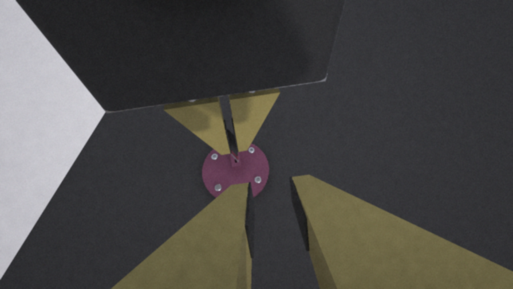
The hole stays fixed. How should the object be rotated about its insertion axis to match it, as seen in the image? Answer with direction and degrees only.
clockwise 29 degrees
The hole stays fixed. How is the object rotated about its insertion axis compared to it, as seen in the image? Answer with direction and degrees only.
counterclockwise 29 degrees
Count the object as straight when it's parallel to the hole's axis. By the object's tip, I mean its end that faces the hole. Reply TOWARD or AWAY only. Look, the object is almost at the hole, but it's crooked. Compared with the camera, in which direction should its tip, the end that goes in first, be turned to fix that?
AWAY
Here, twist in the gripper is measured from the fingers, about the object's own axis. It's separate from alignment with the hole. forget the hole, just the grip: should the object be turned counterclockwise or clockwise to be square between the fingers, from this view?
clockwise
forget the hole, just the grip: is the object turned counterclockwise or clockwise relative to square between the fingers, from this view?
counterclockwise
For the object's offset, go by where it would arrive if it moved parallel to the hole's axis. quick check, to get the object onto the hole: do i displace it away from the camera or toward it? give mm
away from the camera, 4.0 mm
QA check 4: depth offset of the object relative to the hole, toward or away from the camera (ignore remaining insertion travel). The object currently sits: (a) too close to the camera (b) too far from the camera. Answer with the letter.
a
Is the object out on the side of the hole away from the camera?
No
